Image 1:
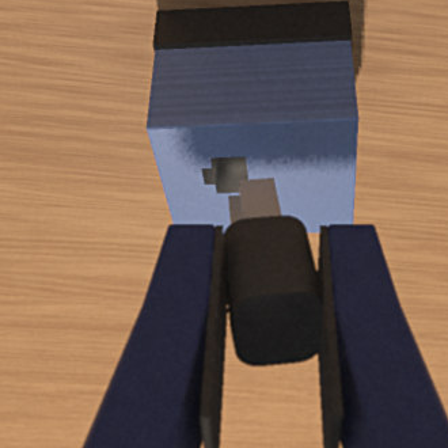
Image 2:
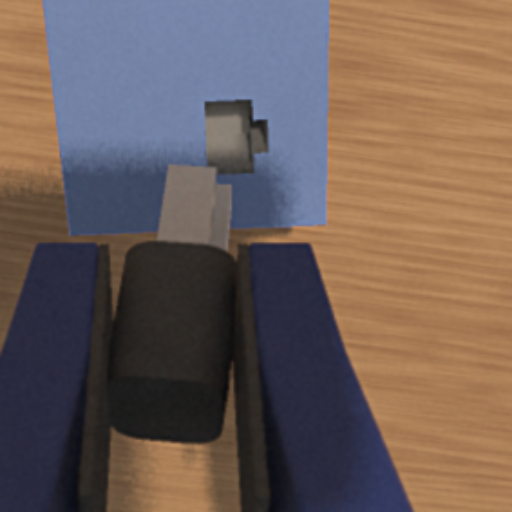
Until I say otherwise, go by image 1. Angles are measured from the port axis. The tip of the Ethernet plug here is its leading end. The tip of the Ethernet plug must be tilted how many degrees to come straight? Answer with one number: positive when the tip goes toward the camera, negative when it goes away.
+21.0°

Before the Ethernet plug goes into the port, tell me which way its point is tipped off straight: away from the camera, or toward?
Away

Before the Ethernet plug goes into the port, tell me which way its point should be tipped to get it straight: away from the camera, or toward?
Toward

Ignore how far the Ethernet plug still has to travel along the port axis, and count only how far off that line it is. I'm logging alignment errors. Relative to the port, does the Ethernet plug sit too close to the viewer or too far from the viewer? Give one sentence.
It sits too close to the viewer.

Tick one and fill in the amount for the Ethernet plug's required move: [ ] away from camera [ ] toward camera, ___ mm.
Away from camera, 4.3 mm

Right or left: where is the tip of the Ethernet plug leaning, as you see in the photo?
left

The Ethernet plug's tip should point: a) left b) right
b

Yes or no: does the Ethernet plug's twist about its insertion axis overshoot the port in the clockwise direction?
Yes

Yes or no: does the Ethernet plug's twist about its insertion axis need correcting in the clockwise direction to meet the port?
No

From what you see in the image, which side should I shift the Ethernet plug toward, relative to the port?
The left

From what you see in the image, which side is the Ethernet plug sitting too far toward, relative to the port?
The right

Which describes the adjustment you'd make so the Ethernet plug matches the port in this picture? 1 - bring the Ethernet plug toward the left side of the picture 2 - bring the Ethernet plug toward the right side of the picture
1
